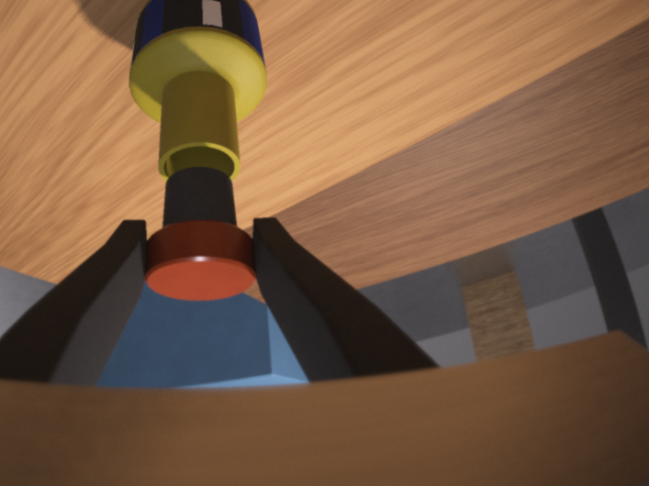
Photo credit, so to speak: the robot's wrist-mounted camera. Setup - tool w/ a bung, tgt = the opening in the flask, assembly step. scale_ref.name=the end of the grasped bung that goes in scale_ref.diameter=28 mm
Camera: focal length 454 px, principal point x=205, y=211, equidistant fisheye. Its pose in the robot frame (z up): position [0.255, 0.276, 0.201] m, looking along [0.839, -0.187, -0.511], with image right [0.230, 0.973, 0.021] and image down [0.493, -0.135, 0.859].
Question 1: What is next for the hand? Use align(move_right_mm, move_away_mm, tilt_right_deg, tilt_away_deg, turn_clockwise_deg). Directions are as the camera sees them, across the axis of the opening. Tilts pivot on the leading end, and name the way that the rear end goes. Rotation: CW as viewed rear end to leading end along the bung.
align(0.2, 0.0, 0, 0, 0)
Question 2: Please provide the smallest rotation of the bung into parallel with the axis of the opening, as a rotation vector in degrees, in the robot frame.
[0, 0, 0]
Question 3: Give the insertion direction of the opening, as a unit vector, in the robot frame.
[0.00, 0.00, -1.00]
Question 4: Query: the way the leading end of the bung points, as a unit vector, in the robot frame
[0.00, 0.00, -1.00]
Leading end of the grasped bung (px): x=199, y=186
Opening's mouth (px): x=199, y=168
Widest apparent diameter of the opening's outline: 71 px
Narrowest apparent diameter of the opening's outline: 42 px
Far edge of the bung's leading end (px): x=199, y=204
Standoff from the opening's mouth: 8.8 mm
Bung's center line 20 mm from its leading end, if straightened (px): x=199, y=231
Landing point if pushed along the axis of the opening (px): x=198, y=168
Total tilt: 0°
